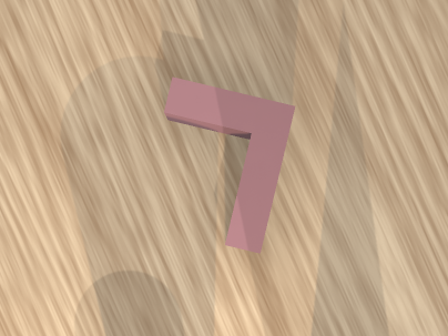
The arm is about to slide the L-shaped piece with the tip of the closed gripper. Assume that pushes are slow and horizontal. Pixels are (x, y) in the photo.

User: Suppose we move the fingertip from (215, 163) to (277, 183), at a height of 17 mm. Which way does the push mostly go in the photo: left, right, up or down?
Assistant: right

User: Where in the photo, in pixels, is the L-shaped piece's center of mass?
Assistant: (241, 152)

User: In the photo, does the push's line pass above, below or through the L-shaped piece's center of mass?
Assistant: Below it

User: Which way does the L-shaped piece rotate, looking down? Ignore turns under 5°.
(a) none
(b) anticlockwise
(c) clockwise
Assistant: b
